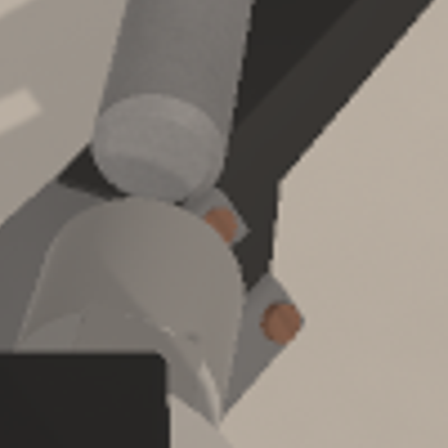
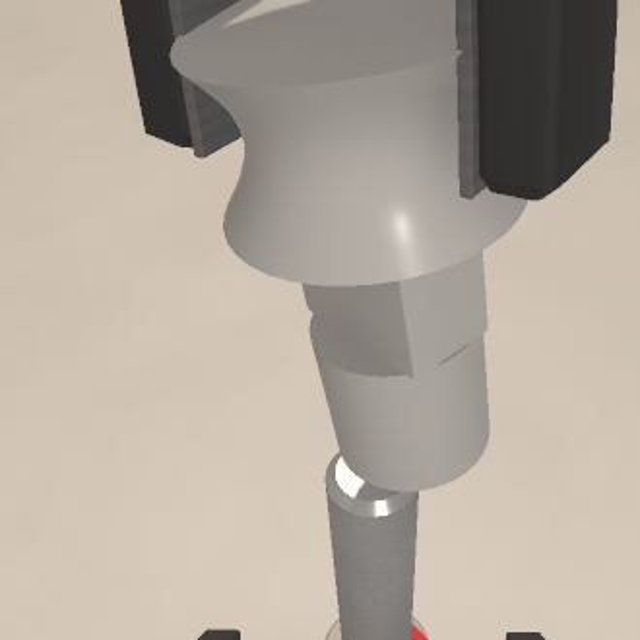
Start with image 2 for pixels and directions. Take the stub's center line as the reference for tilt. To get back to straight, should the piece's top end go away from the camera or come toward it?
Toward
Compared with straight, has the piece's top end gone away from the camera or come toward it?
Away
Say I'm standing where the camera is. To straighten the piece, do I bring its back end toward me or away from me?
Toward
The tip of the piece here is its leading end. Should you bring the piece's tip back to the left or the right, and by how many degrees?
The left, 7°
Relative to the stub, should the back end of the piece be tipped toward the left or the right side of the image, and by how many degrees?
Toward the right side, 7 degrees
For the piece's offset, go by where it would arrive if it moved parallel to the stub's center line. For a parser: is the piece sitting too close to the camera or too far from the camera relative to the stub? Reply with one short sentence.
It is too close to the camera.
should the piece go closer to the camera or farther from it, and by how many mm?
farther from the camera, 2.4 mm
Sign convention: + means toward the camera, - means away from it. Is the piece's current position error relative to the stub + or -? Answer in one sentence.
The error is +.
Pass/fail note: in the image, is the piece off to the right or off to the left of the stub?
Off to the right
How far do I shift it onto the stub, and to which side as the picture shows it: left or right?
5.0 mm to the left
